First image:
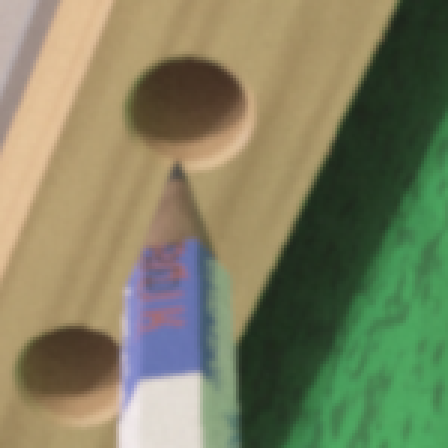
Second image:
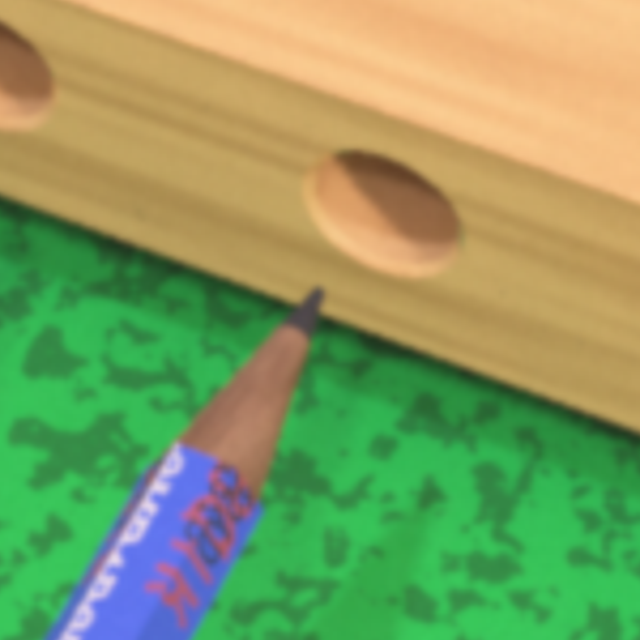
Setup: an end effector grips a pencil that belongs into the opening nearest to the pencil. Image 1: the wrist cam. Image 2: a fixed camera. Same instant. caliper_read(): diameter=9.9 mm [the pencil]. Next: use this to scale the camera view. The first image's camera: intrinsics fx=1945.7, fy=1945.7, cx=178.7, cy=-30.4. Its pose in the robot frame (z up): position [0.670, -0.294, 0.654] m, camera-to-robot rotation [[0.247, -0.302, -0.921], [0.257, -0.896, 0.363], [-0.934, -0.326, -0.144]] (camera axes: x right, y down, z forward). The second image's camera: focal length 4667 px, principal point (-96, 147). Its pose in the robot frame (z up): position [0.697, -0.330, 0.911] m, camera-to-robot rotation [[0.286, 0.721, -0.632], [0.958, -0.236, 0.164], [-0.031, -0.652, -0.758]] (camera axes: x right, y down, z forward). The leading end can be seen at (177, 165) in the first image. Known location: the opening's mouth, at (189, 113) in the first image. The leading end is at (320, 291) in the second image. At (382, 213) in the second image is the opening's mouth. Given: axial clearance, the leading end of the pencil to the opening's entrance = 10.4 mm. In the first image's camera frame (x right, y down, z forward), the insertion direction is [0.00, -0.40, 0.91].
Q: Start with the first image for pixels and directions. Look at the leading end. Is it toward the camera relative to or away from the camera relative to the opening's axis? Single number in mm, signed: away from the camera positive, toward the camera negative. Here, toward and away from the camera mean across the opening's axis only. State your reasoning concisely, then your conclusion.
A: The first image: leading end at (177, 165), opening at (189, 113)
The second image: leading end at (320, 291), opening at (382, 213)
Let g be the gap along the axis, d the offset away from the first image's camera, and s the offset to the right in the first image
s ≈ -1.3 mm
In the first image it looks 5.4 mm out along the axis: 0.47 g + 0.88 d + 0.01 s = 5.4
In the second image it looks 7.9 mm out along the axis: 0.8 g + 0.37 d + 0.48 s = 7.9
Solving: g = 10.4 mm, d = 0.6 mm
=> +0.6
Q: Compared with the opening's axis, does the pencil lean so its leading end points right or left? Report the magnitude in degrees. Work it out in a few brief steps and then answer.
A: Leading end at (177, 165)
30 mm back along its center line: (178, 331)
If it were straight, that would be at (177, 331)
The difference has a component of 0.6 px right
At about 11.13 px/mm, that's 0.6 / 11.13 = 0.1 mm
Its back end leans asin(0.1 / 30) = 0° that way
=> 0°
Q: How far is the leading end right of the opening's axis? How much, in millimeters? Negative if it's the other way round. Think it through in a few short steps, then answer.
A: Leading end at (177, 165), opening at (189, 113)
Gap along the axis ≈ 10.4 mm
Pushed straight in, it lands at (177, 118)
Its miss has a component of 11.9 px left
Scale that way ≈ 9.19 px/mm
Offset = 11.9 / 9.19 = 1.3 mm
=> -1.3
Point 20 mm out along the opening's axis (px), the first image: (190, 208)
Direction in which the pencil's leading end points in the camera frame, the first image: [0.00, -0.40, 0.91]
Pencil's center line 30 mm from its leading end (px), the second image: (161, 564)
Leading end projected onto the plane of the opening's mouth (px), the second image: (371, 201)
